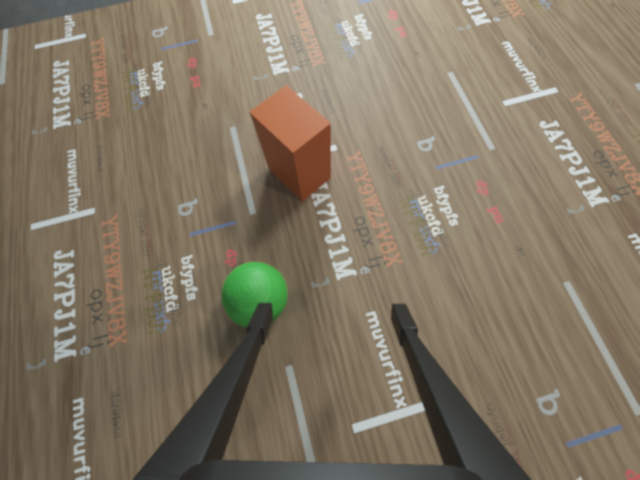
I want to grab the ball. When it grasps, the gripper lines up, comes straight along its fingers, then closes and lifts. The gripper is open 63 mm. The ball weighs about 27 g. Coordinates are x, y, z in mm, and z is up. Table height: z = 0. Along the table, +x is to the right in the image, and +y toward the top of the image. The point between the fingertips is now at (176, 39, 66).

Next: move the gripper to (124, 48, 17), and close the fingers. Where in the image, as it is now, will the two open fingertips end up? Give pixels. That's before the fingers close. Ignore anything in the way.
(211, 307) and (302, 308)

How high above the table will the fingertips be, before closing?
17 mm

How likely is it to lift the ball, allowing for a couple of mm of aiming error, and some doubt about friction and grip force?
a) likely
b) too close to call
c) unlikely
a

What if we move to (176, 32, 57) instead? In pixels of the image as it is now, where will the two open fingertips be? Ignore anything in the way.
(274, 327) and (389, 328)

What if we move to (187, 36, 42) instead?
(297, 321) and (403, 322)

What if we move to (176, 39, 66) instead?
(272, 311) and (390, 311)

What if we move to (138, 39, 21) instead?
(227, 320) and (321, 321)
